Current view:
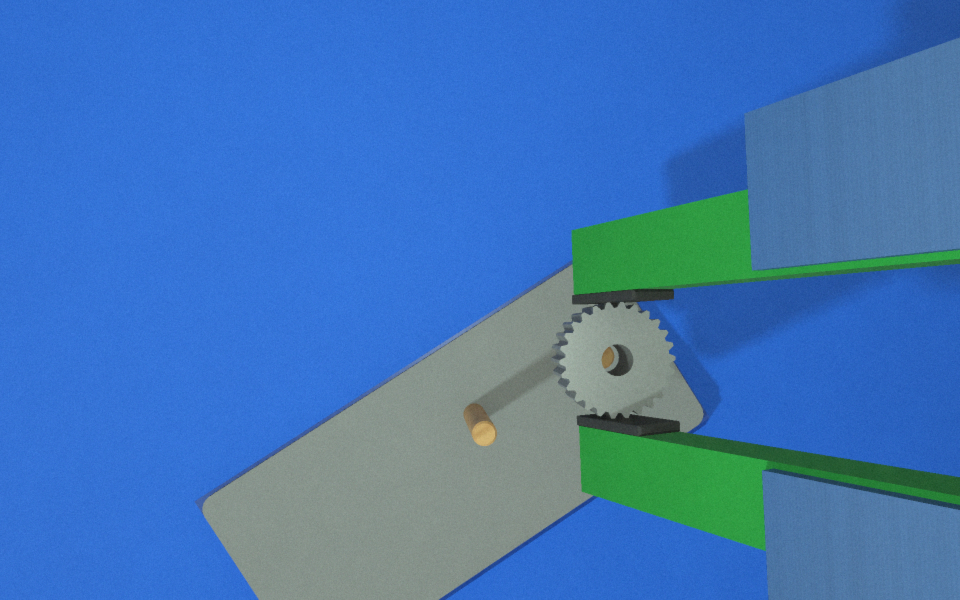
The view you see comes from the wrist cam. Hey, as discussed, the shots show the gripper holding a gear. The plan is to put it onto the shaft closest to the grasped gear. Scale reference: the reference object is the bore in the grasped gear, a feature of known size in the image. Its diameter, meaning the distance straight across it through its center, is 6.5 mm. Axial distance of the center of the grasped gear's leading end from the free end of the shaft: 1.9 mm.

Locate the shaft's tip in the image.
(602, 356)
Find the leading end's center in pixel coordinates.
(604, 357)
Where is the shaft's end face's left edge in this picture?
(592, 356)
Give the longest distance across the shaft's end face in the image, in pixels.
21 px
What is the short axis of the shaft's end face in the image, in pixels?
20 px
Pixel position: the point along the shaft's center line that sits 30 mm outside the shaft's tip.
(643, 368)
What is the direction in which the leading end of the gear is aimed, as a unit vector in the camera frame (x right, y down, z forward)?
[-0.03, 0.05, 1.00]
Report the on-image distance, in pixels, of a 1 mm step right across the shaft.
4.4
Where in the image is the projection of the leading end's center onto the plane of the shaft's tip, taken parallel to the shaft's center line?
(602, 356)
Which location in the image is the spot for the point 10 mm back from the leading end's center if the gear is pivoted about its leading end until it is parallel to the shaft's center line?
(616, 360)
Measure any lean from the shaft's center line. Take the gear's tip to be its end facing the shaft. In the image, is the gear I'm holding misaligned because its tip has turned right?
Yes
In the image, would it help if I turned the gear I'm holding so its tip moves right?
No
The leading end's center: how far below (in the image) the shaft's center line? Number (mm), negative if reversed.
0.0
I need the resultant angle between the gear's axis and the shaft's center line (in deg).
4 degrees
